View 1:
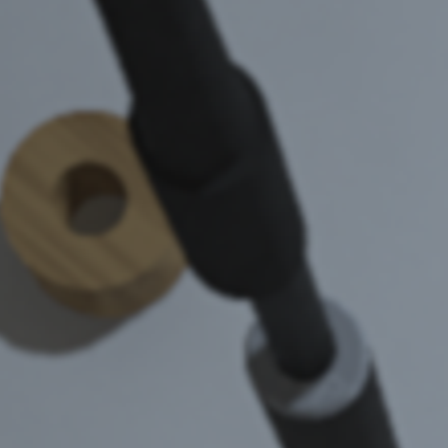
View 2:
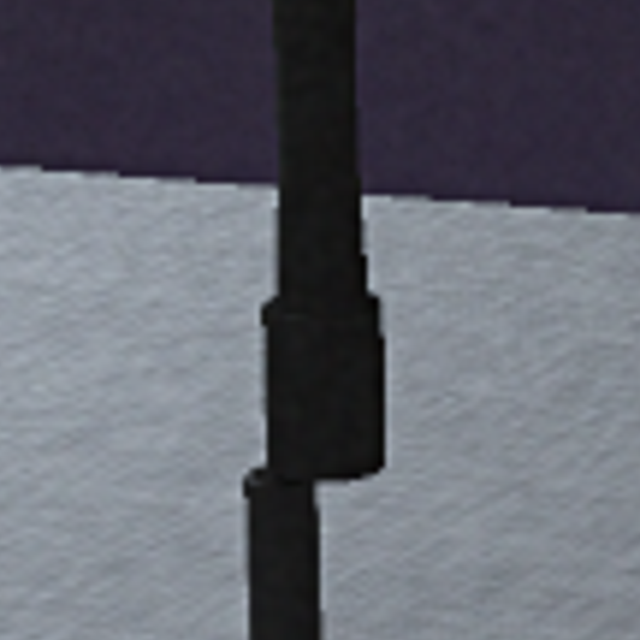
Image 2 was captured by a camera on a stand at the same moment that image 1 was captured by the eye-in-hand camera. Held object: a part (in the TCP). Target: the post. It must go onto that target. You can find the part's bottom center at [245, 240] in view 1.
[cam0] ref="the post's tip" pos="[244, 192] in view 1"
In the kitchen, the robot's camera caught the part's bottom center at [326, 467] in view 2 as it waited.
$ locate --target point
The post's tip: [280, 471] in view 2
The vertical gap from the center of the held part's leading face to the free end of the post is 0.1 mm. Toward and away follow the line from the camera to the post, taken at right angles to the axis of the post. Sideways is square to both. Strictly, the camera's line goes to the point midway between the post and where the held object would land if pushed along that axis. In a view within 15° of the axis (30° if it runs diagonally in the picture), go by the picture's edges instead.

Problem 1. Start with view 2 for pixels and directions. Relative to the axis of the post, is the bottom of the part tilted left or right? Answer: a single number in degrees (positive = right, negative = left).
0.0

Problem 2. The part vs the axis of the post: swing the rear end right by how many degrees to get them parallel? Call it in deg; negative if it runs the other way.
0.0
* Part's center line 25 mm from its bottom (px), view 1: [172, 57]
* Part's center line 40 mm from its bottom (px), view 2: [315, 80]
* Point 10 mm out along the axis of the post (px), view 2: [277, 377]
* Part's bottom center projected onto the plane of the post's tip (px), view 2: [326, 468]
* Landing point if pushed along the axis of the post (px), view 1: [245, 241]
